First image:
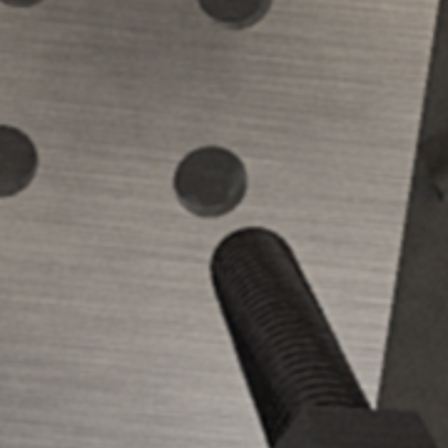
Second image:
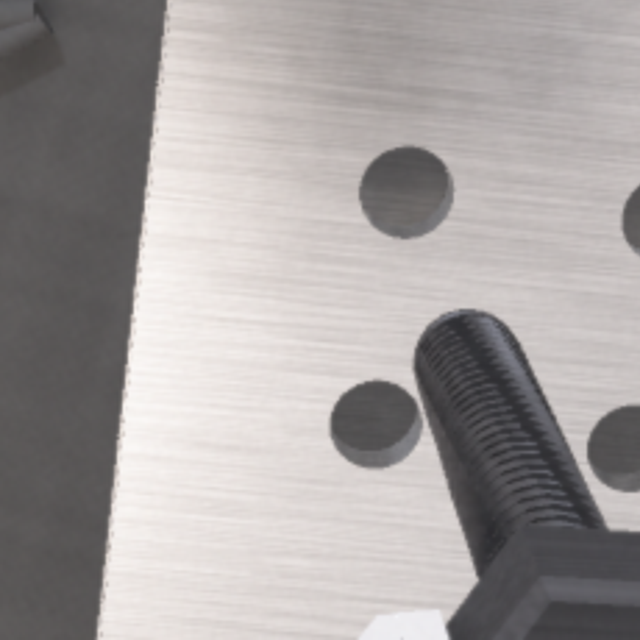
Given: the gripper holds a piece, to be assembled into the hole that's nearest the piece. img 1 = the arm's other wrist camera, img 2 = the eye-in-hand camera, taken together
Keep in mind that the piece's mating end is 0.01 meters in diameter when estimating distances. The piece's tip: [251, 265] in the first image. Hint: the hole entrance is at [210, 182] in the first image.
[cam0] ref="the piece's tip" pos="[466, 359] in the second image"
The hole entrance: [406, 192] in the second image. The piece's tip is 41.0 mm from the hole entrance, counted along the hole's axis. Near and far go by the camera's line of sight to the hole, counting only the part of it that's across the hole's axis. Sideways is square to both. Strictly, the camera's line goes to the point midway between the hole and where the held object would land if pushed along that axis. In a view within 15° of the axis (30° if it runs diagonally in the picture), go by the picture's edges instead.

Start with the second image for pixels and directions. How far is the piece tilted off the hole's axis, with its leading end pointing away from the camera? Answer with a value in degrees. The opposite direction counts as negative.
0

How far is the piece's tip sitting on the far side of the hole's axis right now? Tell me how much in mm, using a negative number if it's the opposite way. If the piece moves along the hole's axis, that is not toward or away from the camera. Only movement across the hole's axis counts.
+3

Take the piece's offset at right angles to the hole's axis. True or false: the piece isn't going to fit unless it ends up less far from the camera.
True

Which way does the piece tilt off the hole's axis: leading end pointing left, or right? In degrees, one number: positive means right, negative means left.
+1
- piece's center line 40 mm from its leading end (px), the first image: [326, 442]
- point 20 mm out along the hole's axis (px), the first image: [229, 231]
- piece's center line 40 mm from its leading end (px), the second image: [550, 574]
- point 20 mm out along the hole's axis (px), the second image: [431, 247]
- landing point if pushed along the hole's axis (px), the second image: [409, 224]
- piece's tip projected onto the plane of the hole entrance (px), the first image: [208, 157]
